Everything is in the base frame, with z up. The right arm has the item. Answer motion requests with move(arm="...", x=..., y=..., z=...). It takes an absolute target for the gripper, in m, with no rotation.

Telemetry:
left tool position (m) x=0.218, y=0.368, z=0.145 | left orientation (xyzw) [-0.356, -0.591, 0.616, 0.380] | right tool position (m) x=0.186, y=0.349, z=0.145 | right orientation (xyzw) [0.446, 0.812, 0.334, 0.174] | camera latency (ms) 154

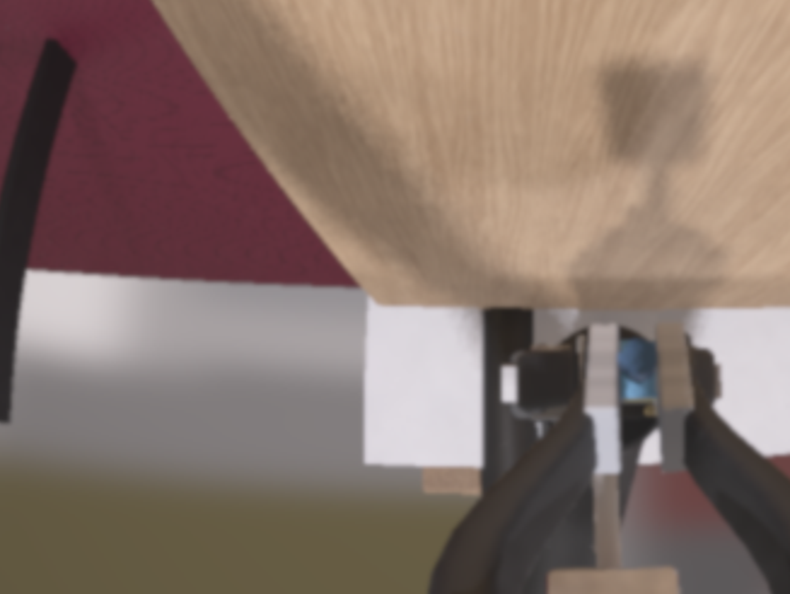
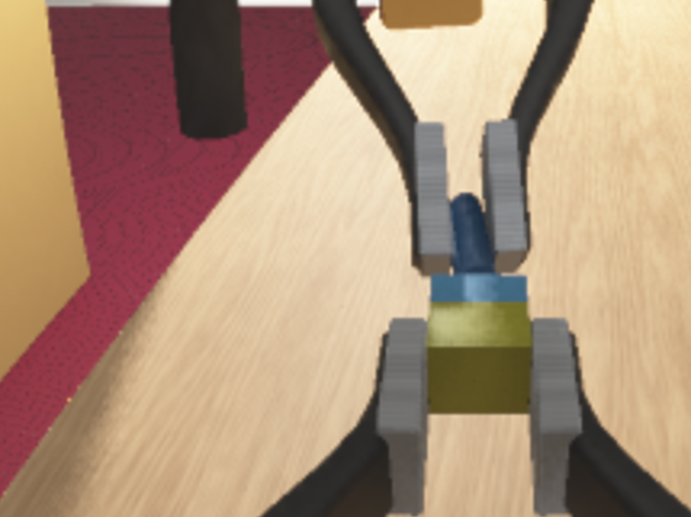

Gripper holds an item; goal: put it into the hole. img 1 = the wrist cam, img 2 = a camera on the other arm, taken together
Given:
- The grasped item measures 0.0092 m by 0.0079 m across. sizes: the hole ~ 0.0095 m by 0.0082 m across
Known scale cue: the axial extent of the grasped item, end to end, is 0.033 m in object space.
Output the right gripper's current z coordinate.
0.145 m
